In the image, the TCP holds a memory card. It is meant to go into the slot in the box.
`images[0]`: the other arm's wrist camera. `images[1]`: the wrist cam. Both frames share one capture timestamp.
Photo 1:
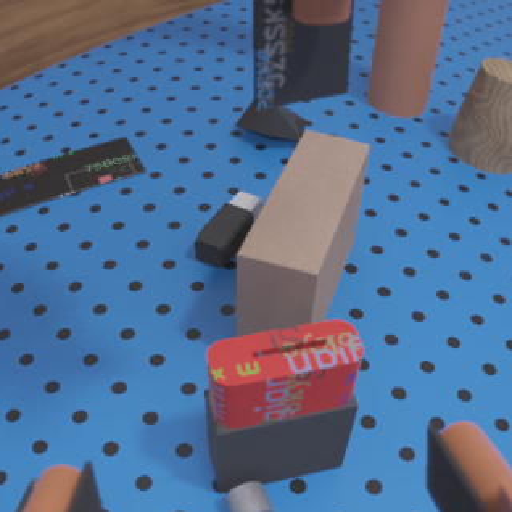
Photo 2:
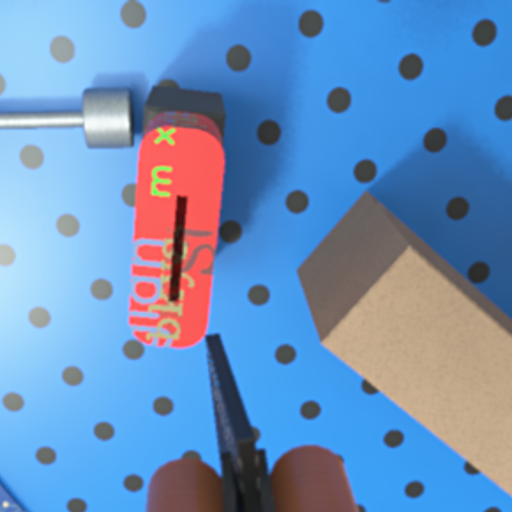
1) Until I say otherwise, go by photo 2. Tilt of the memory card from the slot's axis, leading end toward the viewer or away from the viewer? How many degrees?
0°
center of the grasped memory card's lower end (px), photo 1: (301,100)
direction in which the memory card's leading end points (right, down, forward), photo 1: [0.00, 0.61, 0.79]
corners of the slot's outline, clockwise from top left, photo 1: (251,352), (325,338), (327,344), (253,358)
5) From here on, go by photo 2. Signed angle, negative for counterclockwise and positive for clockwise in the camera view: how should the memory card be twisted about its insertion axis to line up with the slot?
12°
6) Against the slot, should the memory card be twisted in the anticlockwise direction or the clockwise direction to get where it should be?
clockwise
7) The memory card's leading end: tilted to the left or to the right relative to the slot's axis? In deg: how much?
6° left
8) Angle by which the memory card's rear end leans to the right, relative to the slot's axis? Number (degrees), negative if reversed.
6
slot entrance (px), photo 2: (177,250)
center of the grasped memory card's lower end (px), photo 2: (220,411)
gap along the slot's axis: 84.7 mm
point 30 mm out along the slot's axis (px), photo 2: (175,291)
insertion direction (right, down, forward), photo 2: [-0.04, -0.44, 0.90]
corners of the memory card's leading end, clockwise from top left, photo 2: (204,334), (219,332), (236,482), (222,484)
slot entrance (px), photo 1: (289,348)
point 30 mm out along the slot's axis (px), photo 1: (296,282)
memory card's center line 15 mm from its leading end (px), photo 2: (235,461)
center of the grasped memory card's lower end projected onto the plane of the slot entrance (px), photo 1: (282,330)
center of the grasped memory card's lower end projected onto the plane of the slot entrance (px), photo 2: (211,251)
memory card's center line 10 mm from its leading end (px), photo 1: (303,61)
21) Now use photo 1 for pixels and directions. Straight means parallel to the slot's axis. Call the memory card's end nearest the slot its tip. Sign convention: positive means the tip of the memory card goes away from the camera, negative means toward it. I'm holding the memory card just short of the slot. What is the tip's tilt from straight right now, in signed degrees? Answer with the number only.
-5
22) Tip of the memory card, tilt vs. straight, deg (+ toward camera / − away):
5°
